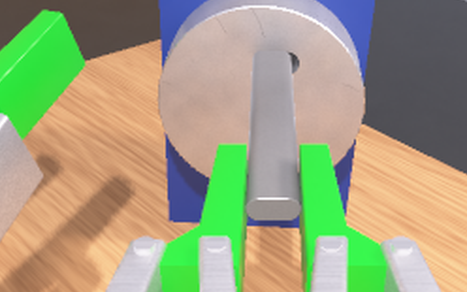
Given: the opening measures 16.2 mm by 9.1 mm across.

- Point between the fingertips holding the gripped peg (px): (273, 174)
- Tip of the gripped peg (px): (271, 59)
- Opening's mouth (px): (277, 63)
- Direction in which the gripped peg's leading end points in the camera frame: [-0.01, -0.56, 0.83]
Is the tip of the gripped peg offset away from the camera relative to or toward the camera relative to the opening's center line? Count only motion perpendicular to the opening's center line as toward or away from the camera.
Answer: Toward
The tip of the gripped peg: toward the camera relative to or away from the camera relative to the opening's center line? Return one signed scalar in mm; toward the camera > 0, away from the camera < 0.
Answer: 2.4
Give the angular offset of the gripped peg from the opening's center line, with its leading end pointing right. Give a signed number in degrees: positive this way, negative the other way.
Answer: -2
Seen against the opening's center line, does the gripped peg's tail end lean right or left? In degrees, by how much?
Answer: Right, 2°
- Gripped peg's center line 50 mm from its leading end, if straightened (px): (268, 125)
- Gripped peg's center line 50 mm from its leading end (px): (272, 125)
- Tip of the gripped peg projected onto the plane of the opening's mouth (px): (272, 56)
